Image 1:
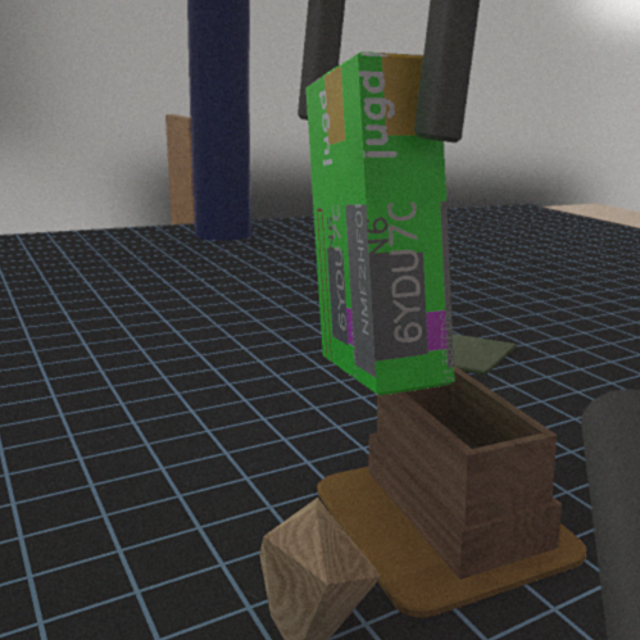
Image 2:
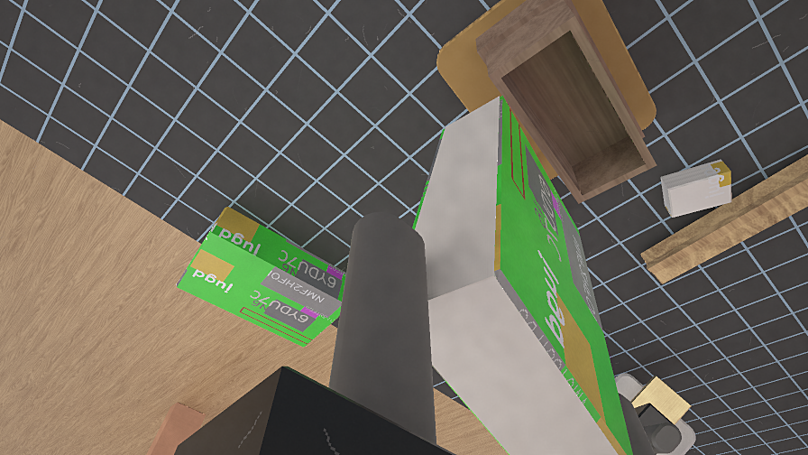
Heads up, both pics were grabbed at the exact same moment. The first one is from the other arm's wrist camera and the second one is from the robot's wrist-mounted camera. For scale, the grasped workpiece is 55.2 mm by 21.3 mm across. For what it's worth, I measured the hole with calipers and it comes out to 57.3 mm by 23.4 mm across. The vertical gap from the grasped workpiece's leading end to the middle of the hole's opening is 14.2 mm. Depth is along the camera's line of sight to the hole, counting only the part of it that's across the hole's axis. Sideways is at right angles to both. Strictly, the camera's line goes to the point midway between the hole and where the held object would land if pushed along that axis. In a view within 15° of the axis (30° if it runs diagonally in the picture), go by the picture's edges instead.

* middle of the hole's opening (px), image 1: (459, 403)
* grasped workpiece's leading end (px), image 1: (382, 370)
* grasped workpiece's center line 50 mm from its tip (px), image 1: (373, 197)
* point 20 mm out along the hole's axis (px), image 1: (462, 342)
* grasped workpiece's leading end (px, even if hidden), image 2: (513, 180)
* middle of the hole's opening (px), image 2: (577, 123)
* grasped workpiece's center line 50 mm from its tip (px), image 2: (516, 276)
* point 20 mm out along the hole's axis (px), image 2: (590, 154)
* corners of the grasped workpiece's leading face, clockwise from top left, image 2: (446, 128), (500, 97), (574, 229), (523, 249)
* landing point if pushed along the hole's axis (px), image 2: (509, 158)
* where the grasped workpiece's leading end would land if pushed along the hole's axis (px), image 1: (382, 415)

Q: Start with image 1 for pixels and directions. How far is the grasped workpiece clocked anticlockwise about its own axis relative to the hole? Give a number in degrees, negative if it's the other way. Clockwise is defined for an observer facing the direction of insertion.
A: -4

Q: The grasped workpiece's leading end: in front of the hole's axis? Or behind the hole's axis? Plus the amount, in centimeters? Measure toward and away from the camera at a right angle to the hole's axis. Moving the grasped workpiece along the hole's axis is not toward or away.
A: in front, 0.95 cm

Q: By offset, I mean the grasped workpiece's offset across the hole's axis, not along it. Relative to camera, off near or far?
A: Near

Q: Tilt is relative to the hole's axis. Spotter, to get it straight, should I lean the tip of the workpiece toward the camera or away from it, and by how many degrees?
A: Away from the camera, 8°

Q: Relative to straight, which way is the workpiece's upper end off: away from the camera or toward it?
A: Its upper end is off away from the camera.

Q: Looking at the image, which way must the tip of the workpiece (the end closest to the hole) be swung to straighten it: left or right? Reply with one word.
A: left

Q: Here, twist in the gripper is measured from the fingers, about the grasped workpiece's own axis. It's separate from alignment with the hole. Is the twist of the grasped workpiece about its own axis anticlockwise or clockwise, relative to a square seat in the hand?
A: clockwise

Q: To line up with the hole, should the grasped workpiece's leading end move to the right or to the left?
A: right

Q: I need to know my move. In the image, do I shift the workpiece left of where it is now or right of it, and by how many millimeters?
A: Right of it, 23.2 mm

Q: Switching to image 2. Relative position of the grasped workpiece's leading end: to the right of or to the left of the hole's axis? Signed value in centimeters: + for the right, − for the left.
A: -2.46

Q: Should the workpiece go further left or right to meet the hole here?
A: right

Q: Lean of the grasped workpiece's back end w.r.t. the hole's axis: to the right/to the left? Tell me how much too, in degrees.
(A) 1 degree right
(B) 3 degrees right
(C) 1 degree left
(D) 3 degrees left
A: D
